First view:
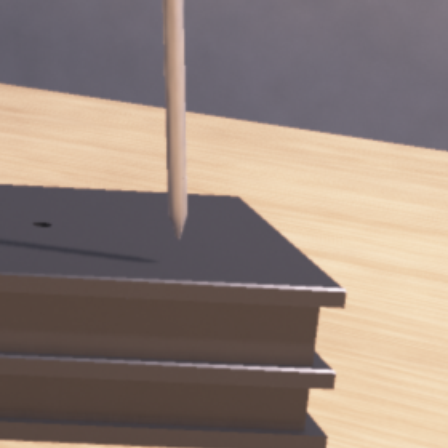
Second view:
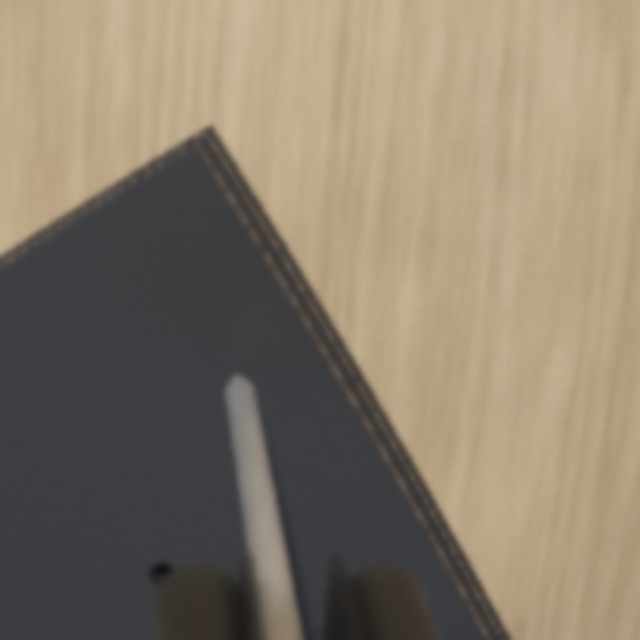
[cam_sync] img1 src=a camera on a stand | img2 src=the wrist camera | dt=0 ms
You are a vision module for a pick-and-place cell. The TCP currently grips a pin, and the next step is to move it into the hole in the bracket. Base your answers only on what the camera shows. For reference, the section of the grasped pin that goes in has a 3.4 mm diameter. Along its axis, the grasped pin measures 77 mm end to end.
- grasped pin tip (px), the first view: [178, 239]
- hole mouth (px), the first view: [42, 224]
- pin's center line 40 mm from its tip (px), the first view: [173, 14]
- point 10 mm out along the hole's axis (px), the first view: [46, 173]
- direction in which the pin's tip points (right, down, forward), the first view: [0.08, 0.96, 0.27]
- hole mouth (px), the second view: [162, 575]
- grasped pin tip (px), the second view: [237, 376]
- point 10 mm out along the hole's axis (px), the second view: [154, 608]
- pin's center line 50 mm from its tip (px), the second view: [272, 586]
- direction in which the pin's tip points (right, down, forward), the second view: [0.00, -0.49, 0.87]
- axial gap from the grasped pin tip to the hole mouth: 4.6 mm
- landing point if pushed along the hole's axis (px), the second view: [238, 365]
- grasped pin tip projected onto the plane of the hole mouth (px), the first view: [175, 265]

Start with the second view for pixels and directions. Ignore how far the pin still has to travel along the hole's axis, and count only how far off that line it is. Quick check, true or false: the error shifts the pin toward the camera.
True

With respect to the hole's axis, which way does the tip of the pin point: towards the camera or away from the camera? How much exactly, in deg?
towards, 3.6°

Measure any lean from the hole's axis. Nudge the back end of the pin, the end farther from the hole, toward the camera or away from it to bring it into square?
Toward the camera

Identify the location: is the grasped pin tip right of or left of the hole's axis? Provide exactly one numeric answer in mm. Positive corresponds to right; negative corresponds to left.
4.0

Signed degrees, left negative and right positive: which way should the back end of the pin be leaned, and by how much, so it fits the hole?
-7.6°

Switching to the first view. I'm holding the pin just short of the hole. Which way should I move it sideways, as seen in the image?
Left.

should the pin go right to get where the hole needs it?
no
